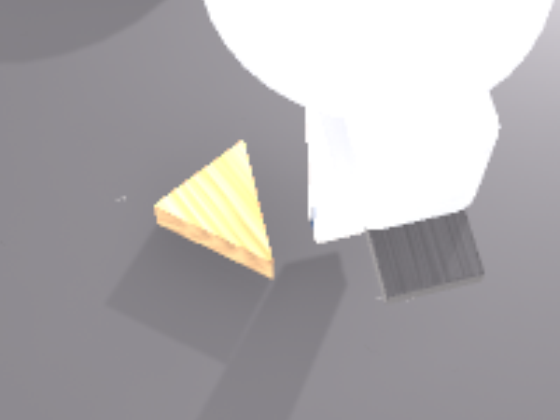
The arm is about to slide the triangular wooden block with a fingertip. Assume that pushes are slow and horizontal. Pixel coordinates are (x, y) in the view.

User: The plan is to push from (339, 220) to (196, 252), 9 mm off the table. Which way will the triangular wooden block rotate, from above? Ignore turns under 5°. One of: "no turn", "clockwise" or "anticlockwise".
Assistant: clockwise
